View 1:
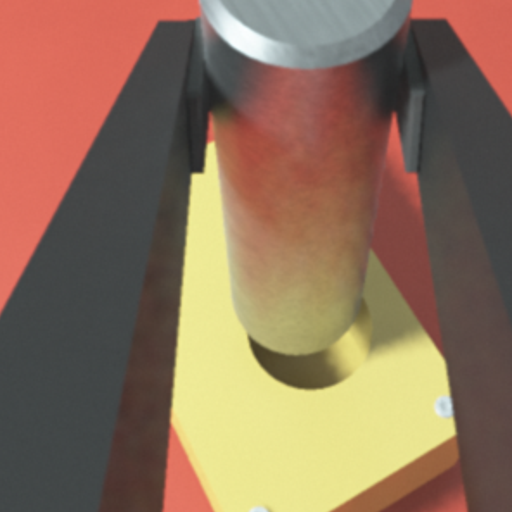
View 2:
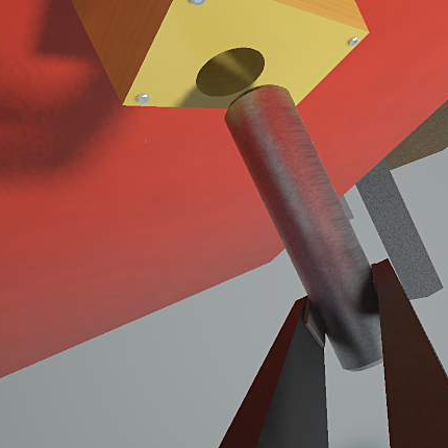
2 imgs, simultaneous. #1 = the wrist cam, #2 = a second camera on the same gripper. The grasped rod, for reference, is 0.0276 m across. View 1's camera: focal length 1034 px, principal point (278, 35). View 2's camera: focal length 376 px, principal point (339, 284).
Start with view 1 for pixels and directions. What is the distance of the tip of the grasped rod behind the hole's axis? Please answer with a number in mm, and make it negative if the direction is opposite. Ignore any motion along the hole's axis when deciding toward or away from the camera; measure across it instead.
2.4

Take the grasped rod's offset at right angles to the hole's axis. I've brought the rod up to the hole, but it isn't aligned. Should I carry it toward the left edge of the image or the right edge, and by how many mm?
The right edge, 3.2 mm

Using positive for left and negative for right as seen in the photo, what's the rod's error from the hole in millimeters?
+3.2 mm
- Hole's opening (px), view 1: (309, 326)
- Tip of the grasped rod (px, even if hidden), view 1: (296, 293)
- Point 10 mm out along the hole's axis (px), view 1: (310, 310)
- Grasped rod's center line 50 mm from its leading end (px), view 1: (299, 186)
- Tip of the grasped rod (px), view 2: (255, 104)
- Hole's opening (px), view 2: (231, 73)
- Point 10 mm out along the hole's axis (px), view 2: (242, 97)
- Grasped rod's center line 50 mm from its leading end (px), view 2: (310, 220)
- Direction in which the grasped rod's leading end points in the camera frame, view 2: [-0.43, -0.90, -0.04]
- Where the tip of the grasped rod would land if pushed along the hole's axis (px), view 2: (240, 72)
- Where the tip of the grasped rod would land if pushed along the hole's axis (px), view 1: (295, 315)

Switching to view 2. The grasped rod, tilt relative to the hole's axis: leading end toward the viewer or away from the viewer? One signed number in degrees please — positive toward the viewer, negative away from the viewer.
0
